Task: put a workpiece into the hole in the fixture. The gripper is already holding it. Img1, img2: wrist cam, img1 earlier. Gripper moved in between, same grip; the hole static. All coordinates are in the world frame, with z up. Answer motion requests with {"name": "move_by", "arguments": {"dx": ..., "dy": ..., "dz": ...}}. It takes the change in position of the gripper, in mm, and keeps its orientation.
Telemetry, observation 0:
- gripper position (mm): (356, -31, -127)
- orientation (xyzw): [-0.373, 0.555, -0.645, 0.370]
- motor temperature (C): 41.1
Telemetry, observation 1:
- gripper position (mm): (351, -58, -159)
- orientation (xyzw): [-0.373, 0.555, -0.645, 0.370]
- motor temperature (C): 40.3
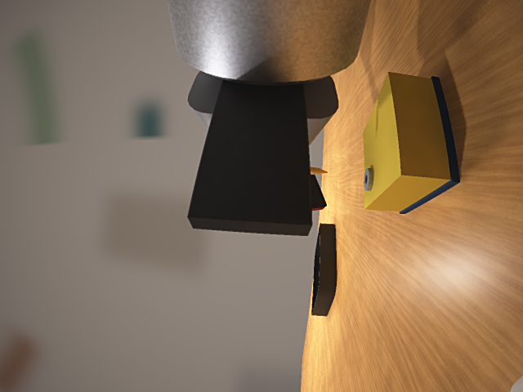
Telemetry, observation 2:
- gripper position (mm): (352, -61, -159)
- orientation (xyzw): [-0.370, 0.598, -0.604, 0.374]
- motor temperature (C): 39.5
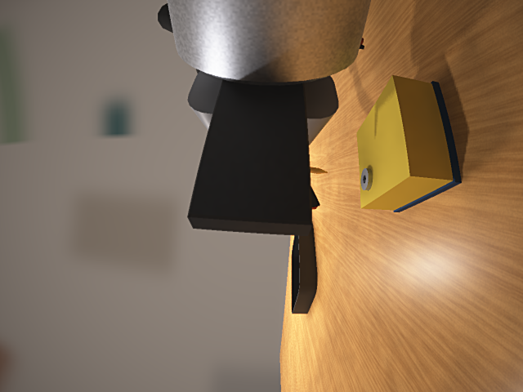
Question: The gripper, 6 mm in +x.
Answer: {"name": "move_by", "arguments": {"dx": 6, "dy": 0, "dz": 0}}
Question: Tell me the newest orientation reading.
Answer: [-0.370, 0.598, -0.604, 0.374]
